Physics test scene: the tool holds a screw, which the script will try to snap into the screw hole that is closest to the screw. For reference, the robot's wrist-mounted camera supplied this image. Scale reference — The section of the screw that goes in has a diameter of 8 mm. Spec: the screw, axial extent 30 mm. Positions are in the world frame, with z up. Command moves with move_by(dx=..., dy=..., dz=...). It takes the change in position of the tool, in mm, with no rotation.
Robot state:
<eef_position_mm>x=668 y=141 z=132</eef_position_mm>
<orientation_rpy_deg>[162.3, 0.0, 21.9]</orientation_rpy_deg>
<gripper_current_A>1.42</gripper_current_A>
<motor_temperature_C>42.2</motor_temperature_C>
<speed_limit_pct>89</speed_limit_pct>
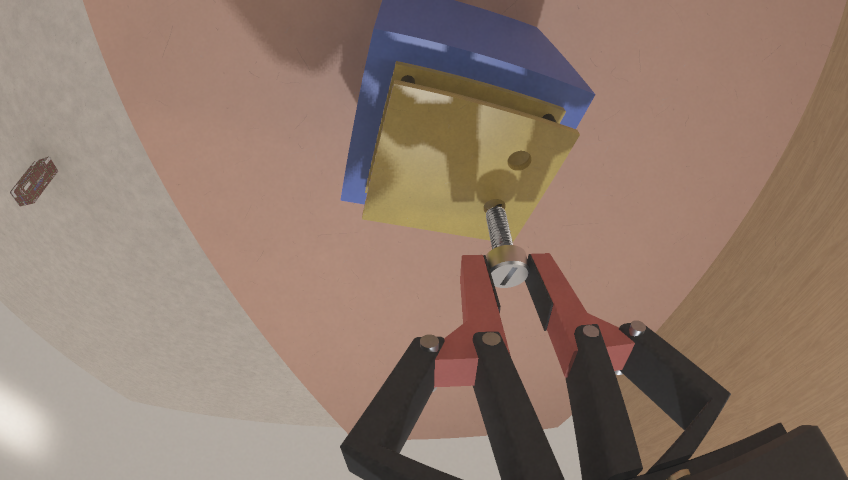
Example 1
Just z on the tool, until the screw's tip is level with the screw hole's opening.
move_by(dx=0, dy=0, dz=-3)
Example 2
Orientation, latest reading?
[162.3, 0.0, 21.9]
